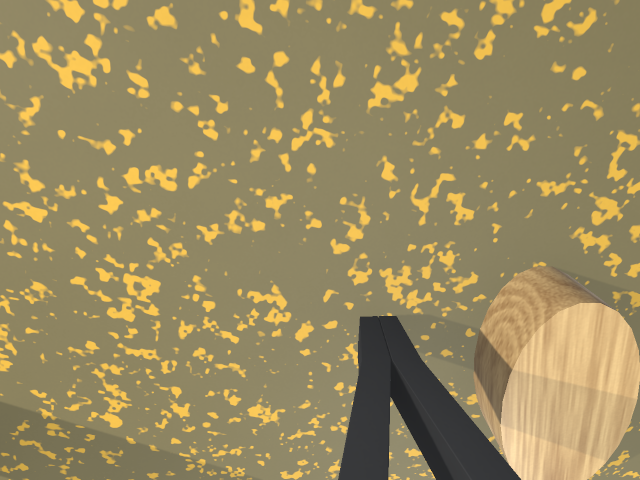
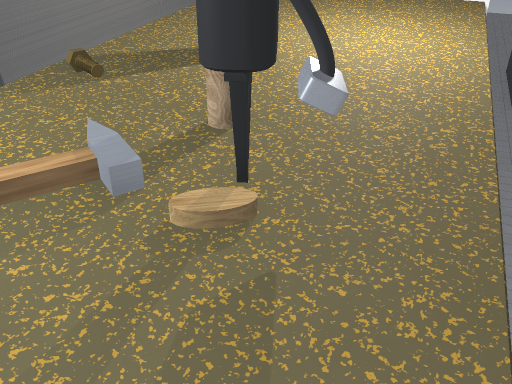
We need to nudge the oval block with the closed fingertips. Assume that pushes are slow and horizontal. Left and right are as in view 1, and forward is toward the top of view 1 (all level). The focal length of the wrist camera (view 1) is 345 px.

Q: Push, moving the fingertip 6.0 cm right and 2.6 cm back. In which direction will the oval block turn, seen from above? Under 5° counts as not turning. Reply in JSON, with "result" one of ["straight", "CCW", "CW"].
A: {"result": "straight"}
